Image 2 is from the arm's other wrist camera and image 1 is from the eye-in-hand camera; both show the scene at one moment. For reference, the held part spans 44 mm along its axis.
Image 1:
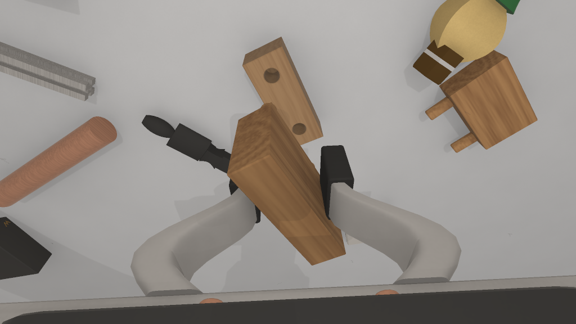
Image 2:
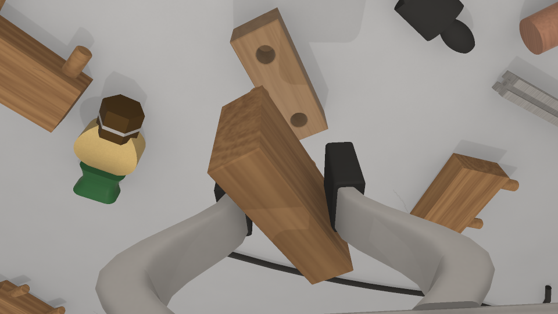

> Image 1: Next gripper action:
Twist the held part 4.8° clockwise, as seen from its tail end. Then guide it straight in.

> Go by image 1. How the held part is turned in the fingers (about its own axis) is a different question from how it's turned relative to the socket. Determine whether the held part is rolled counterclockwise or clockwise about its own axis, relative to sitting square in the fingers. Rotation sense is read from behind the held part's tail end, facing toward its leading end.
Counterclockwise
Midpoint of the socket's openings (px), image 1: [286, 104]
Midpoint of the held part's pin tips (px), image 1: [289, 140]
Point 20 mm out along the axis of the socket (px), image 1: [287, 124]
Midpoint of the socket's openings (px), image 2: [283, 89]
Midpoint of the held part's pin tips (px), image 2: [284, 132]
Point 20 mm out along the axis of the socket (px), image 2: [284, 113]
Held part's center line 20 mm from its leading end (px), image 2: [286, 168]
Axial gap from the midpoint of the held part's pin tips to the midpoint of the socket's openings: 0.033 m
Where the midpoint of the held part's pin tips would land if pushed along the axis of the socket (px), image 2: [282, 89]
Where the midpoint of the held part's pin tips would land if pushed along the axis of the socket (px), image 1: [287, 104]

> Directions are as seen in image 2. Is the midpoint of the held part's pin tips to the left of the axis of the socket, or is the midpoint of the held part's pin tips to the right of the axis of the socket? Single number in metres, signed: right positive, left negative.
0.000
